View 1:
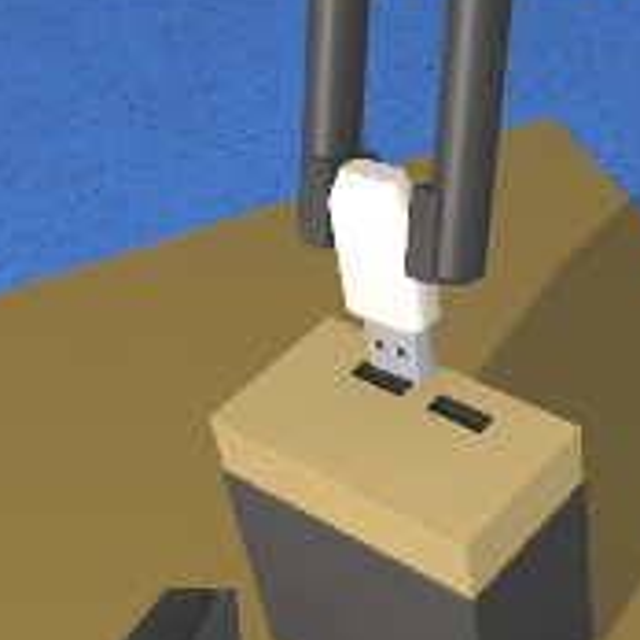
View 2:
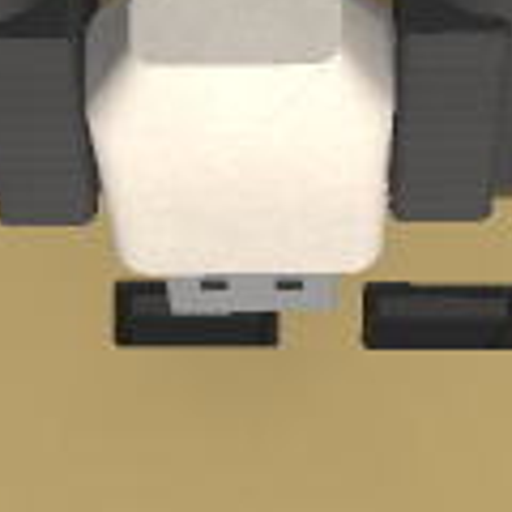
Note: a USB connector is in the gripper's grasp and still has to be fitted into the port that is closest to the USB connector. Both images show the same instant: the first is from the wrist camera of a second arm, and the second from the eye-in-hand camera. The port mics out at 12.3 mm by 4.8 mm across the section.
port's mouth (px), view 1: (382, 377)
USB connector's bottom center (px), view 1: (402, 369)
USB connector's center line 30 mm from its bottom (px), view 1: (380, 221)
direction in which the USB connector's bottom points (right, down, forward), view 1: [0.08, 0.77, 0.63]
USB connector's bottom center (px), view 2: (253, 282)
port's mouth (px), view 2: (197, 314)
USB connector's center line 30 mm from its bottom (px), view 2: (241, 95)
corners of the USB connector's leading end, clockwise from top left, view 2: (172, 252), (337, 251), (336, 313), (171, 314)
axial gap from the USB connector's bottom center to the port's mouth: 2.6 mm
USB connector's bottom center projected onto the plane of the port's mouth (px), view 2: (251, 292)
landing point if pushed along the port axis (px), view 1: (404, 380)
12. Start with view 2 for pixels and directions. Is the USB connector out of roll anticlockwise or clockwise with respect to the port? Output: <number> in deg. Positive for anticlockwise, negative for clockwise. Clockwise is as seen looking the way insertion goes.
-1
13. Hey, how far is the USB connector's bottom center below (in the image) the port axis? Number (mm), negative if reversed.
-1.6
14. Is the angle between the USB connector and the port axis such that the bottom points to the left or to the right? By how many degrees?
right, 5°
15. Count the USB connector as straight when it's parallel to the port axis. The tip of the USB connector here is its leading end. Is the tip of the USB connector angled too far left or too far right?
Too far right
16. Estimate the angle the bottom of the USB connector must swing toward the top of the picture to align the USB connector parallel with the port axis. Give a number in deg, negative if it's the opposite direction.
6
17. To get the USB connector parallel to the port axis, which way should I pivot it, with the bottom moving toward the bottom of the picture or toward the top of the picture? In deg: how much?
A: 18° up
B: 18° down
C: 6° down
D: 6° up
D
